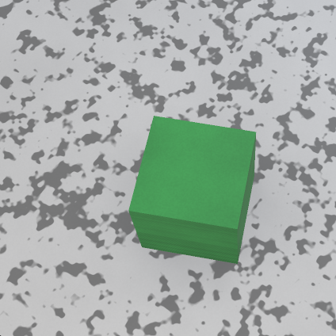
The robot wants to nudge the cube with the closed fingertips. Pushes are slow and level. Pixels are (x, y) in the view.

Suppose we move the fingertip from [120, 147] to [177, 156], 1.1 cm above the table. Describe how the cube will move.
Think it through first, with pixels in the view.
In the view, it goes mostly right.
The center of mass is at [196, 191]. Projected to the push's height, it's at [198, 201].
The push's line passes above the center of mass.
Pushing right, above the center of mass, turns it clockwise.
Answer: It slides, and turns clockwise by about 20° (seen from above).
